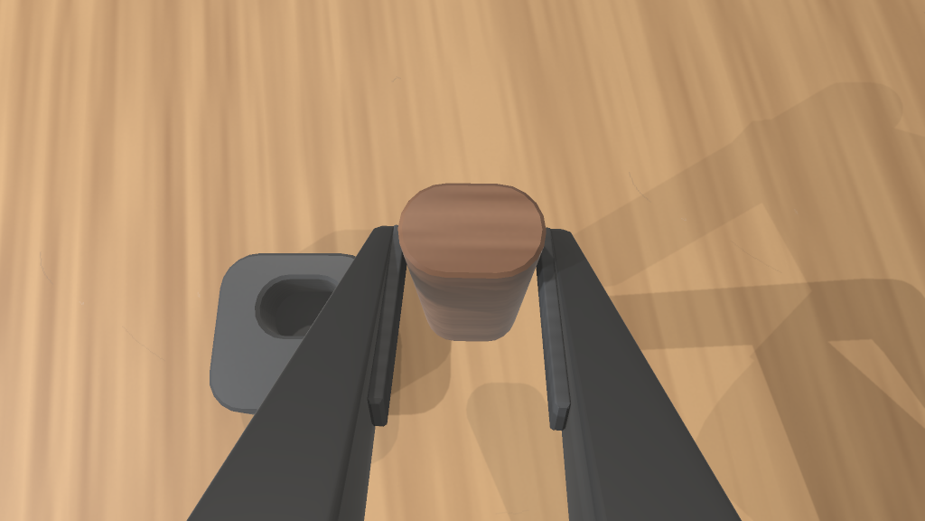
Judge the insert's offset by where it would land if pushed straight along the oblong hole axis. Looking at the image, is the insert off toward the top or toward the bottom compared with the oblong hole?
It's off toward the bottom of the image.
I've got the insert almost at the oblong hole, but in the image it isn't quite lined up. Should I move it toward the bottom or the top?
top
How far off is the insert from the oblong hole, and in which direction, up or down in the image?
3.3 mm down
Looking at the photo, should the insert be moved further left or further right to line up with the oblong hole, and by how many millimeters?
Further left, 38.4 mm
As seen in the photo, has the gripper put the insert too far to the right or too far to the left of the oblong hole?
It has put it too far to the right.
